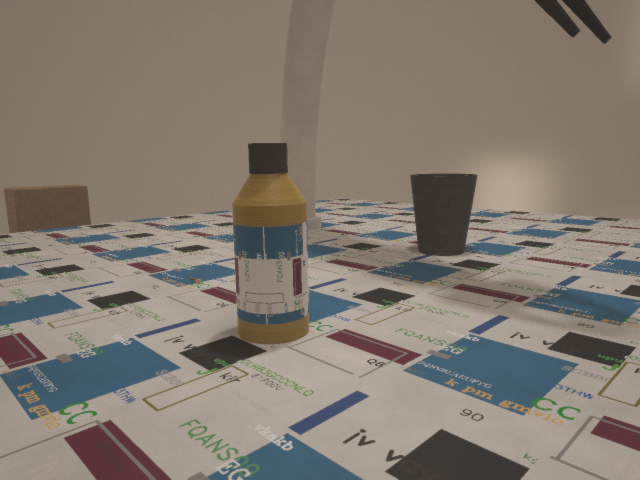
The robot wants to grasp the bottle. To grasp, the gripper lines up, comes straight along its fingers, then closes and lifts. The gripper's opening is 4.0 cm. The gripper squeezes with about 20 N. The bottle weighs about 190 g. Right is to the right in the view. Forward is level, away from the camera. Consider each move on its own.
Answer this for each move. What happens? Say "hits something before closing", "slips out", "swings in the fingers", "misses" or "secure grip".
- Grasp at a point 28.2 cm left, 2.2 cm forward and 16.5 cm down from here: misses
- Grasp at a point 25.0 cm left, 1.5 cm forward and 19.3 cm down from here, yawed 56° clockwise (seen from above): misses
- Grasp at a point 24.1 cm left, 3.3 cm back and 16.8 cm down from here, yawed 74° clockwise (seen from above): hits something before closing
